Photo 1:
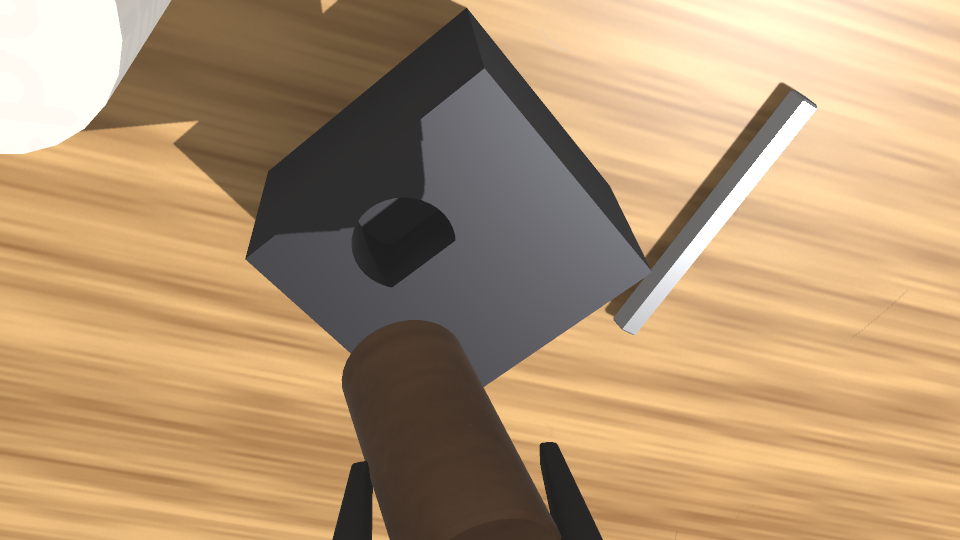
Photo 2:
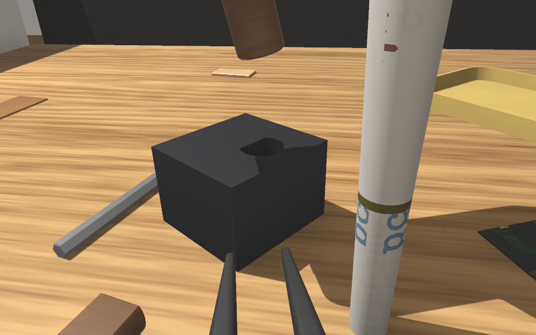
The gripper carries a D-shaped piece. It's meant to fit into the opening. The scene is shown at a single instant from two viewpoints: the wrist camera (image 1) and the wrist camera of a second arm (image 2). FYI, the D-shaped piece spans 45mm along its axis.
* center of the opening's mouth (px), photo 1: (403, 244)
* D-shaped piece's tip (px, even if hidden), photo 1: (403, 370)
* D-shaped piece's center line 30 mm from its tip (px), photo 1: (454, 493)
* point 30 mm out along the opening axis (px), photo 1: (406, 323)
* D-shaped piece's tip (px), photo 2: (261, 52)
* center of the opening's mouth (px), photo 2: (262, 146)
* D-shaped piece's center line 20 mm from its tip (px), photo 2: (249, 4)
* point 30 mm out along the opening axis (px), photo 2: (260, 86)
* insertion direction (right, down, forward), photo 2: [0.02, 0.89, 0.46]
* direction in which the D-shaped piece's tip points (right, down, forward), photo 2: [0.25, 0.85, 0.47]
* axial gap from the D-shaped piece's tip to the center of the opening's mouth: 45.7 mm
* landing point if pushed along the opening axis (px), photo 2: (264, 147)
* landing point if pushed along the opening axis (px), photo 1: (399, 240)
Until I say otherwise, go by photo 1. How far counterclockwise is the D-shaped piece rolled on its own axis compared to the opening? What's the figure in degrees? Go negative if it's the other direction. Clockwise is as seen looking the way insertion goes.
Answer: -35
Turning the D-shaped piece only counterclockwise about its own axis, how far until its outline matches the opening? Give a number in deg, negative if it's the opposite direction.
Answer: 35
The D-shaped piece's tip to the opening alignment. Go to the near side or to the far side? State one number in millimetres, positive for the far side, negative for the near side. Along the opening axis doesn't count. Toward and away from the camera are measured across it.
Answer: 1.0
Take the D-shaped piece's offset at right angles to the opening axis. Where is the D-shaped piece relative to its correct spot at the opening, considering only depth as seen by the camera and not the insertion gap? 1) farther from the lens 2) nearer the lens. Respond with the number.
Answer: 2
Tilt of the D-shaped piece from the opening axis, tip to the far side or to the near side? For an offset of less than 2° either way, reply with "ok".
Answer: ok
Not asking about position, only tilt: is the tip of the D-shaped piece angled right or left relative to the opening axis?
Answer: left
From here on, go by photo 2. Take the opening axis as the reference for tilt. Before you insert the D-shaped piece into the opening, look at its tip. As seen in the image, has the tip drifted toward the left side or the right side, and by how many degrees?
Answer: The right side, 13 degrees
